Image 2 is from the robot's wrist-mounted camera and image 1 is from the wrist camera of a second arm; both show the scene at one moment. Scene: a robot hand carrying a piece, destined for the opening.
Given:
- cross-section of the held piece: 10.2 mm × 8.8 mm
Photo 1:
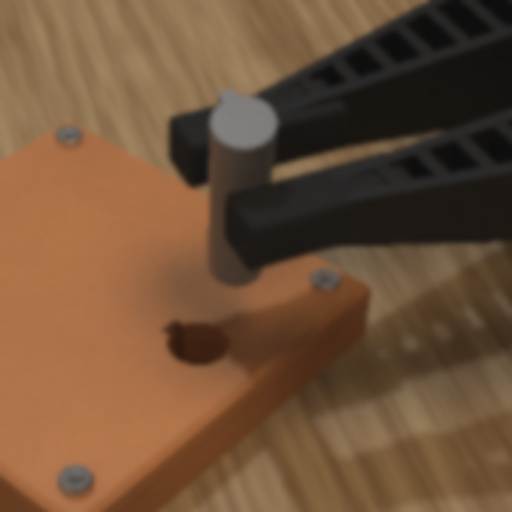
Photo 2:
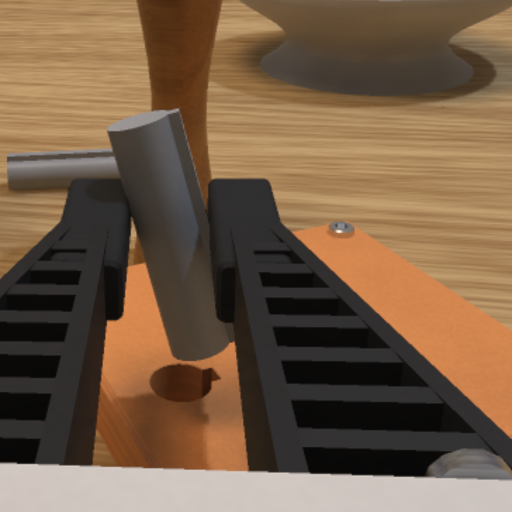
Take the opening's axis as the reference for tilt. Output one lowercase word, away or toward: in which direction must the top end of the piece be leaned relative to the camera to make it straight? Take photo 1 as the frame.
away
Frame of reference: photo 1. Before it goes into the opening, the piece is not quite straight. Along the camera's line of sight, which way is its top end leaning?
Toward the camera
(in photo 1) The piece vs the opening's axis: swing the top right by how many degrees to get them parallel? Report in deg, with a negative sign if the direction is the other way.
0
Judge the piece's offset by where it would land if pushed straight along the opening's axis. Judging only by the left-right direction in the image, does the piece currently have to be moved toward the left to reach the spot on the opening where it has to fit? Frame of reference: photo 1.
Yes
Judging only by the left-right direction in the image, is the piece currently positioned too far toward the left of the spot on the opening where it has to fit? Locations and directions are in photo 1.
No
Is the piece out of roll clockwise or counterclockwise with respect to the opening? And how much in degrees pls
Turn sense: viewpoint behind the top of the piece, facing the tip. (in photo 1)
25 degrees clockwise
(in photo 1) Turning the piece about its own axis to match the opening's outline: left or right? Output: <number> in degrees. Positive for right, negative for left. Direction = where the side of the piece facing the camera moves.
25
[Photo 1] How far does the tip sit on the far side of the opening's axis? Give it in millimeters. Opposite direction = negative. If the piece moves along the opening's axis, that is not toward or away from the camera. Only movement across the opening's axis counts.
6
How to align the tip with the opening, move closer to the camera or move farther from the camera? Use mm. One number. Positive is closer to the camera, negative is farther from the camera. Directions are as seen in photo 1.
6
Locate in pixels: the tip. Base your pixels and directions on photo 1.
(235, 263)
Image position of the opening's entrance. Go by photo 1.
(198, 343)
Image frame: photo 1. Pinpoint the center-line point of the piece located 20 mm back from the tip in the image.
(240, 186)
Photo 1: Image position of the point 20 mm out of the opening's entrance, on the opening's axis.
(200, 244)
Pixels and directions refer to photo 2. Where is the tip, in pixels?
(200, 345)
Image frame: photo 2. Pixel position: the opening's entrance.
(180, 381)
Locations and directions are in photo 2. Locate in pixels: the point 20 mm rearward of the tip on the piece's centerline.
(164, 217)
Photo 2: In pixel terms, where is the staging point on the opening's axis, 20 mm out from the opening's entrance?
(181, 270)
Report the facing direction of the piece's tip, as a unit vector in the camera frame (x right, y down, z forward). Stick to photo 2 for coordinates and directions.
[0.28, 0.93, 0.22]
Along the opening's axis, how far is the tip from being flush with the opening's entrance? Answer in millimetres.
12 mm
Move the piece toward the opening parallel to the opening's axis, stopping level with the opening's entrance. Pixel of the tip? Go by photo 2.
(199, 412)
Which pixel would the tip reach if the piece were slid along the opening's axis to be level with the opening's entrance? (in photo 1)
(233, 319)
